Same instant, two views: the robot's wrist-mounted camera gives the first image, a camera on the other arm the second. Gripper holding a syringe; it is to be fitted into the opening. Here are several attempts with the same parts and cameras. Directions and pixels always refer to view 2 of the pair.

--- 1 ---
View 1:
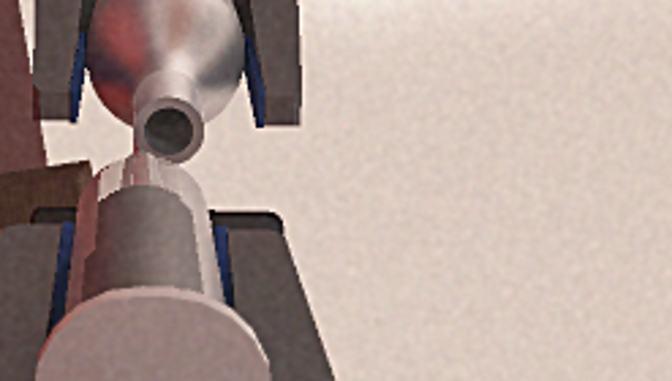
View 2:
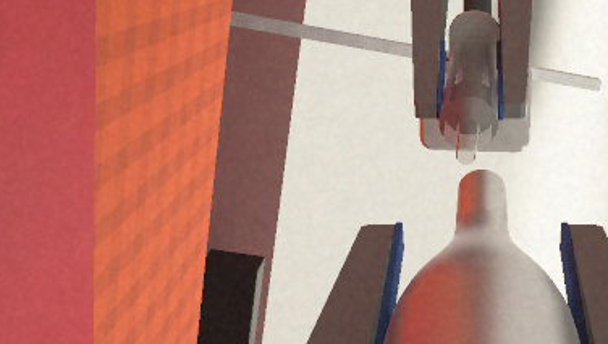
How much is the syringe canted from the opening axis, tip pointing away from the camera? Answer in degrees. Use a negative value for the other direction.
0
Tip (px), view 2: (465, 155)
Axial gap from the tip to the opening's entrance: 16 mm

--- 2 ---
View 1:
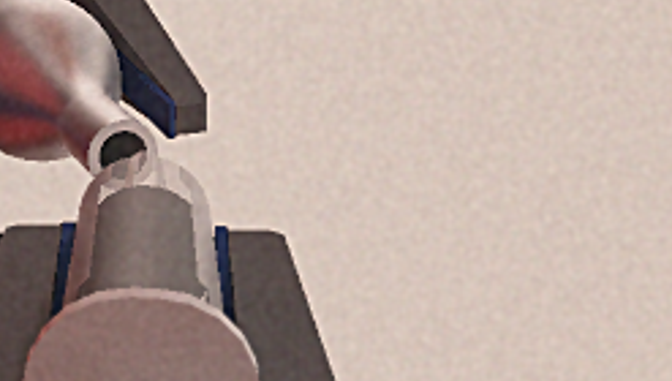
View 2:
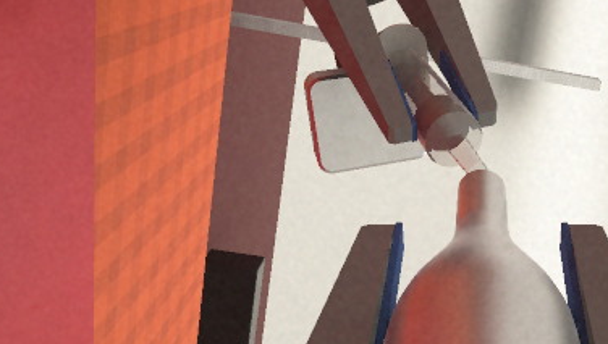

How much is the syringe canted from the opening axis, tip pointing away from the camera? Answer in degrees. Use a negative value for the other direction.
0
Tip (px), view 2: (478, 172)
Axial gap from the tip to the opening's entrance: 12 mm

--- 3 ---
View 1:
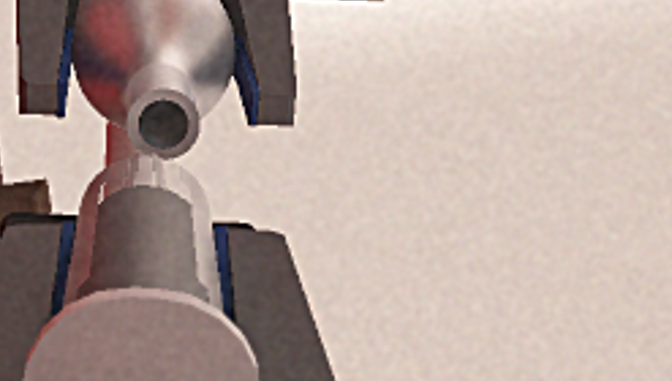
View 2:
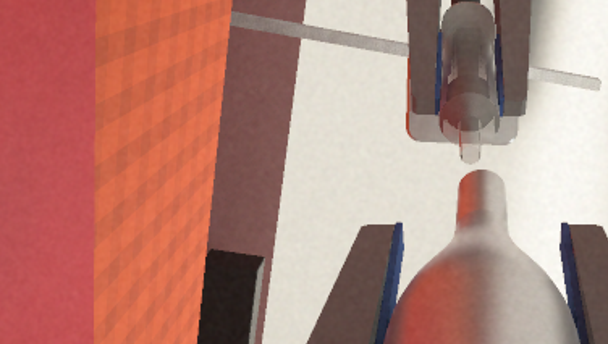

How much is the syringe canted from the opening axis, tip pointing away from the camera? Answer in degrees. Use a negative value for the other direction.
1
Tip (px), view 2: (470, 155)
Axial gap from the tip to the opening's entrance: 11 mm
